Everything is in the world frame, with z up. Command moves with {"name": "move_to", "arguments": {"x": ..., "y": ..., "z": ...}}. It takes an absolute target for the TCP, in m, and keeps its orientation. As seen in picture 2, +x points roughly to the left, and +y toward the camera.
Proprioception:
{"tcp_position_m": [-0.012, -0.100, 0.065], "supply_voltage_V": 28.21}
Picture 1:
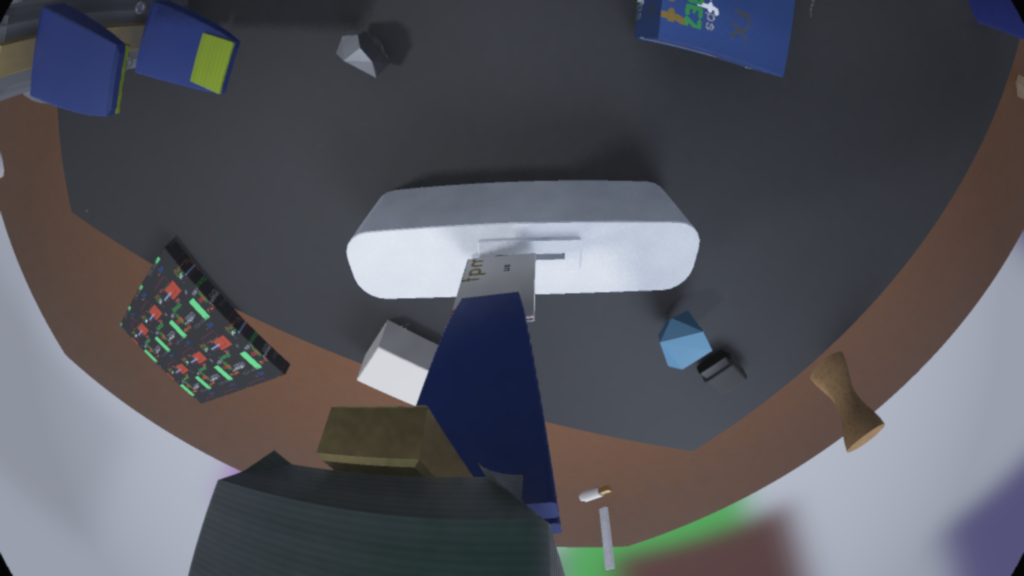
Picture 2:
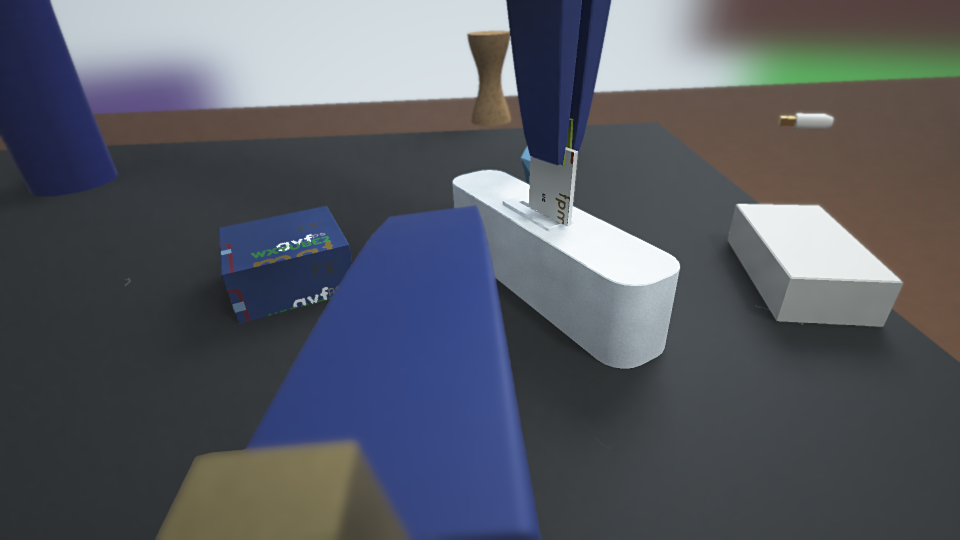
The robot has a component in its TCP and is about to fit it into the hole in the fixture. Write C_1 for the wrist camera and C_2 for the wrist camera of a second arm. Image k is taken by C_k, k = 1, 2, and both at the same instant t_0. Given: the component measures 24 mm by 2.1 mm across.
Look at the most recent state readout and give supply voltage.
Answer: 28.21 V
